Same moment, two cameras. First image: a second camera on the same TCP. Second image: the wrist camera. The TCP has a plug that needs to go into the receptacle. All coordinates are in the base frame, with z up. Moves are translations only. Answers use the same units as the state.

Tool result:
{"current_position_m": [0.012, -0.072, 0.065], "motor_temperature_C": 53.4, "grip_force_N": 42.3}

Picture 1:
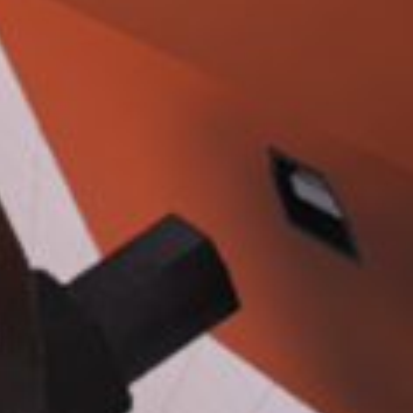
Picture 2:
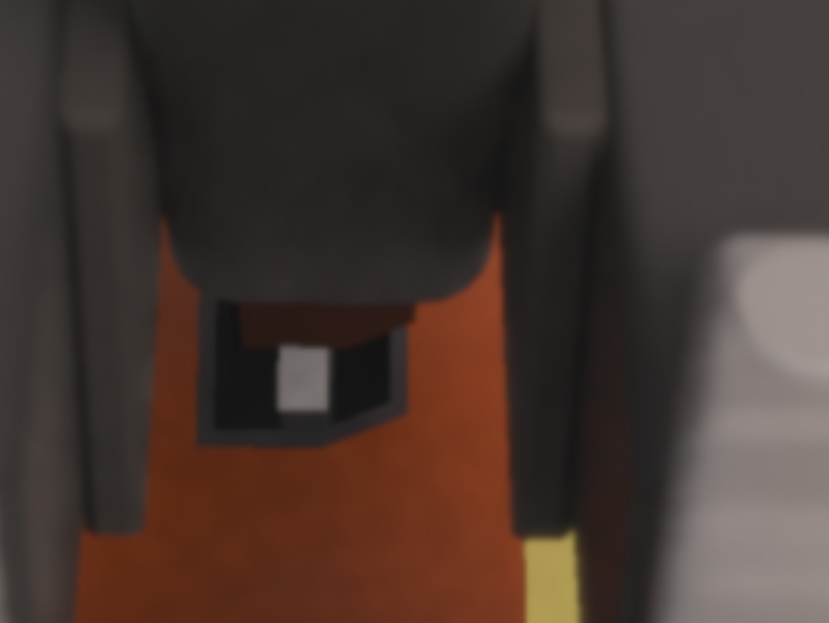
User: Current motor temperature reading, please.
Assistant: 53.4 C
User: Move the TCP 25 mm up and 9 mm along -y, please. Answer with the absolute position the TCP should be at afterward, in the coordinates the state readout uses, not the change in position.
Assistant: [0.012, -0.081, 0.090]
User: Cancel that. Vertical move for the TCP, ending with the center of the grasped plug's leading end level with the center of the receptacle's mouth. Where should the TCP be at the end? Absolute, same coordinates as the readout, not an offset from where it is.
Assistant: [0.012, -0.072, 0.055]
